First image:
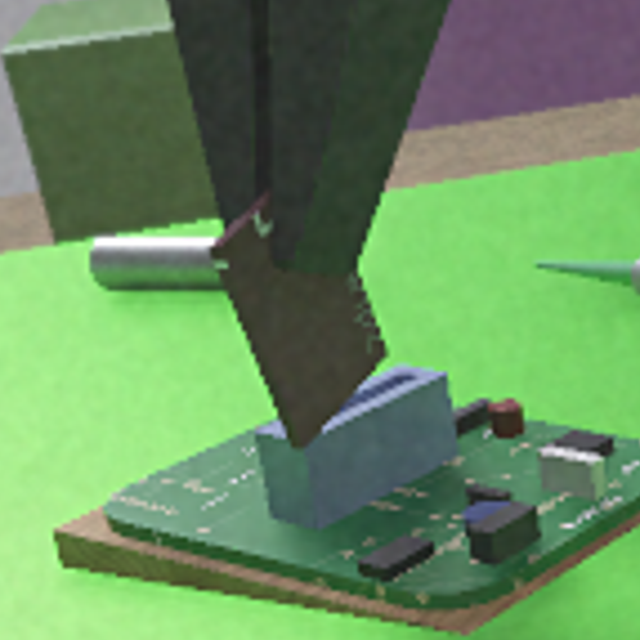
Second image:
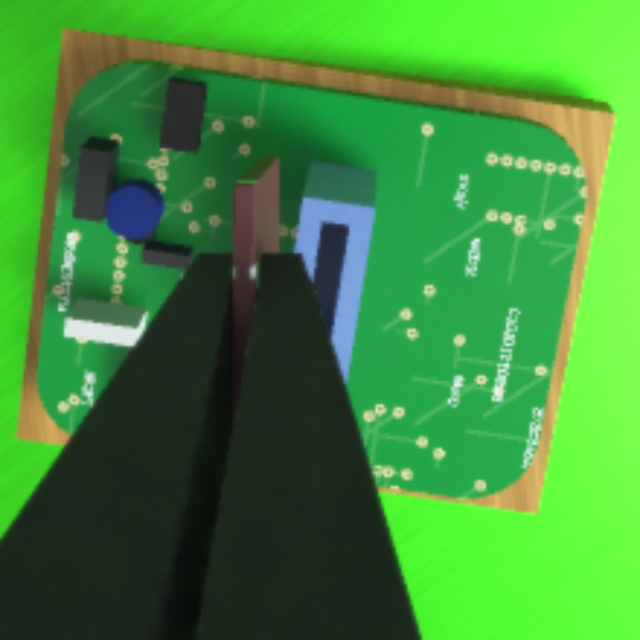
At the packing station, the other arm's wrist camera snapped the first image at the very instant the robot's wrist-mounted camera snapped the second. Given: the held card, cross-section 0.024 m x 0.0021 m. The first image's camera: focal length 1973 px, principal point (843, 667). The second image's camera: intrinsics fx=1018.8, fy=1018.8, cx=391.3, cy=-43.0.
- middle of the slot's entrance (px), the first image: (354, 401)
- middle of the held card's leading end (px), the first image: (342, 401)
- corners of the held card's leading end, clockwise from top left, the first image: (377, 354), (389, 355), (304, 450), (292, 449)
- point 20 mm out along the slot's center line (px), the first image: (332, 270)
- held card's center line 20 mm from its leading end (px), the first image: (294, 279)
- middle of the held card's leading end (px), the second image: (270, 251)
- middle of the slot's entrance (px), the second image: (321, 314)
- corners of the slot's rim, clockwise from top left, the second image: (321, 221), (350, 225), (321, 404), (293, 400)
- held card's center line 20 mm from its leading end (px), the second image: (255, 284)
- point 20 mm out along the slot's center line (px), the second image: (309, 400)
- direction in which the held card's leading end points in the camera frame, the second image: [-0.03, 0.11, 0.99]
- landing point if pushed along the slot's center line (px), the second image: (274, 236)
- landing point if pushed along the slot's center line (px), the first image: (347, 430)
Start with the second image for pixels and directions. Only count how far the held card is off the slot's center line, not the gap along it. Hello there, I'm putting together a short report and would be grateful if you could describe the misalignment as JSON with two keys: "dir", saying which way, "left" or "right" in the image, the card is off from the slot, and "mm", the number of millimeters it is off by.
{"dir": "left", "mm": 8.1}
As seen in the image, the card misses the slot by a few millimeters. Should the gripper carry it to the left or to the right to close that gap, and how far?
To the right, 8.1 mm
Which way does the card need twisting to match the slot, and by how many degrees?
Clockwise, 9.0°
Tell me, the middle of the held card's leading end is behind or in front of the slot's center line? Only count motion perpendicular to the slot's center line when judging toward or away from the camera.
in front
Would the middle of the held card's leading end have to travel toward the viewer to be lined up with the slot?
no
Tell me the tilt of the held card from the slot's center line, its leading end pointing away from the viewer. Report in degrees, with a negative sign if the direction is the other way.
14.6
